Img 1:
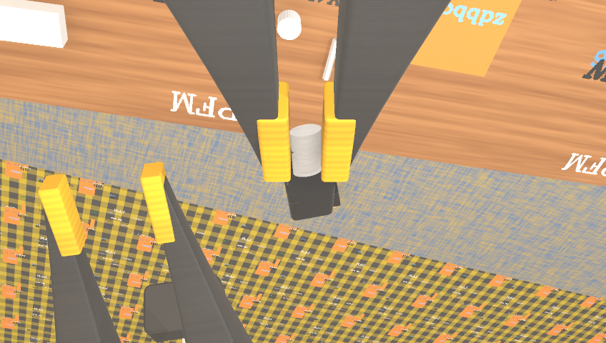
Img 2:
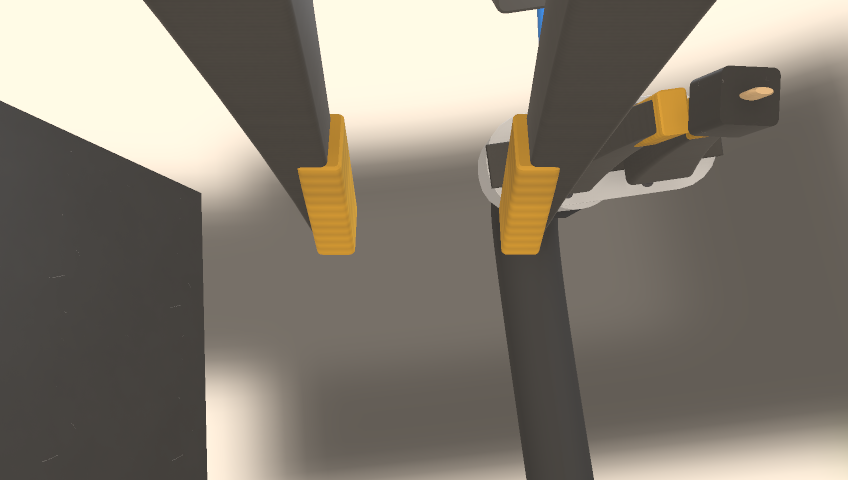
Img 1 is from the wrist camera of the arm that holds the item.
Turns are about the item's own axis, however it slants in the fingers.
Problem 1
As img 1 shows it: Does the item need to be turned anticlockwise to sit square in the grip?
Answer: No
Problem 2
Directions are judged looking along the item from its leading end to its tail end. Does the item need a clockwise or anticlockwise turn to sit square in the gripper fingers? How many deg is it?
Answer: 10 degrees anticlockwise
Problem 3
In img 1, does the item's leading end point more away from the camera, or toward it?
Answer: Away
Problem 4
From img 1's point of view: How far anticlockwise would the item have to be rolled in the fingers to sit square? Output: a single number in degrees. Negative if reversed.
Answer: -10
